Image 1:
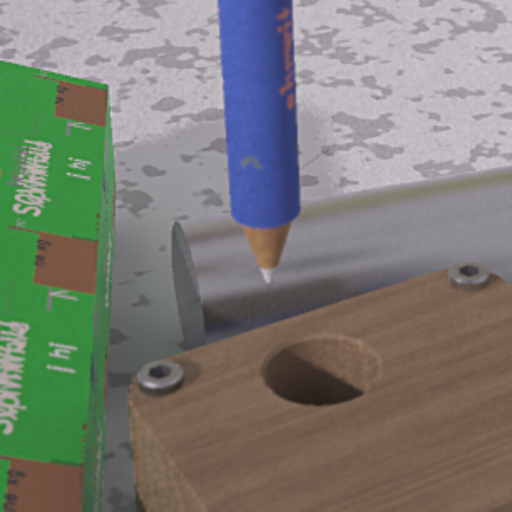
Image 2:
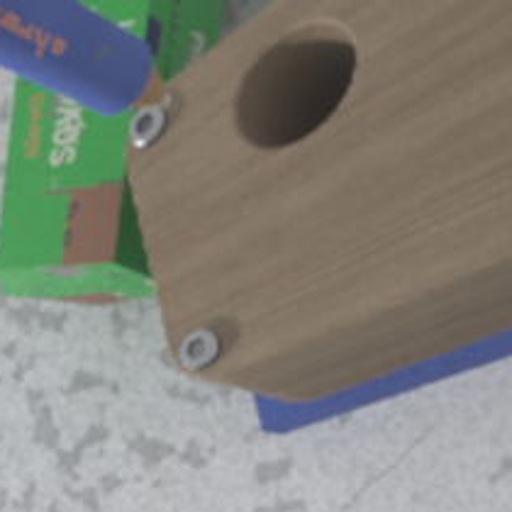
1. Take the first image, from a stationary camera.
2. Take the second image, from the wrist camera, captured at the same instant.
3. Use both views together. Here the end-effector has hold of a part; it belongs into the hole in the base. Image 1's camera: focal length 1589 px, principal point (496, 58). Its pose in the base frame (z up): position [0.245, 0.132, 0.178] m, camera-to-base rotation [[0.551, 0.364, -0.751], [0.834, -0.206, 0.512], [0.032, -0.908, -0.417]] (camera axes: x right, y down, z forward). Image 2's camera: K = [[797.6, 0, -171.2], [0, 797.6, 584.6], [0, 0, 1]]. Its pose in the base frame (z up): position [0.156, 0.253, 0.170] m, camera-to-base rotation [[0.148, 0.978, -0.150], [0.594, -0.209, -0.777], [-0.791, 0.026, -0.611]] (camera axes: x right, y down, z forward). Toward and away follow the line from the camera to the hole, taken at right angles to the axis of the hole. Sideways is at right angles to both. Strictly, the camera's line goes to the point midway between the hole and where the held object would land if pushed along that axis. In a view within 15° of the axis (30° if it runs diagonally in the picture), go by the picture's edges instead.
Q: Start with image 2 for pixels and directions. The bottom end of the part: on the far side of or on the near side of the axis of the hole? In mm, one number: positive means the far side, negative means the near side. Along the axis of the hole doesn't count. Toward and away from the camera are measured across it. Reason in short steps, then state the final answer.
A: Image 2: leading end at (168, 101), hole at (291, 85)
Image 1: leading end at (269, 280), hole at (321, 368)
Let g be the gap along the axis, d the offset away from image 2's camera, and s the offset downward in image 2
s ≈ 9.6 mm
In image 2 it looks 11.7 mm out along the axis: 0.56 g + 0.83 d - 0.05 s = 11.7
In image 1 it looks 11.7 mm out along the axis: 0.81 g + 0.34 d - 0.47 s = 11.7
Solving: g = 19.3 mm, d = 1.6 mm
Final answer: 1.6
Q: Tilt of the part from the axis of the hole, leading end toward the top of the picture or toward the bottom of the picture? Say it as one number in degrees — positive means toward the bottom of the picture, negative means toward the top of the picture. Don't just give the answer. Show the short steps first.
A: Leading end at (168, 101)
30 mm back along its center line: (27, 28)
If it were straight, that would be at (32, 13)
The difference has a component of 14.5 px toward the bottom of the picture
At about 10.53 px/mm, that's 14.5 / 10.53 = 1.4 mm
Its back end leans asin(1.4 / 30) = 3° that way, so its leading end points toward the top of the picture
Final answer: -3
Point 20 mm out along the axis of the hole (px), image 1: (319, 247)
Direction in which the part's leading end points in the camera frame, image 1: [-0.02, 0.89, 0.46]
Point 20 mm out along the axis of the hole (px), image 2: (225, 31)
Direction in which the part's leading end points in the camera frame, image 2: [0.81, -0.07, 0.59]
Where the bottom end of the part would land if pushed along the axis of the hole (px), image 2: (234, 145)
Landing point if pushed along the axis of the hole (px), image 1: (273, 400)
